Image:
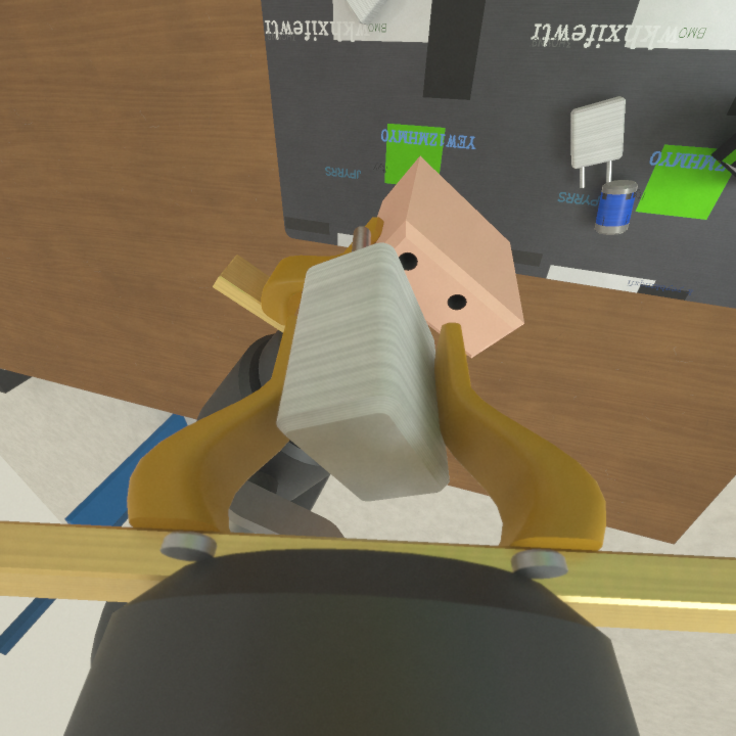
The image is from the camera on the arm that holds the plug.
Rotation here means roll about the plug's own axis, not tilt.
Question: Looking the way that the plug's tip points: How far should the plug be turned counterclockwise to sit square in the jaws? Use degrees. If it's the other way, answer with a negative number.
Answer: -24

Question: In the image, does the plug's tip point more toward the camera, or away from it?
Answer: away
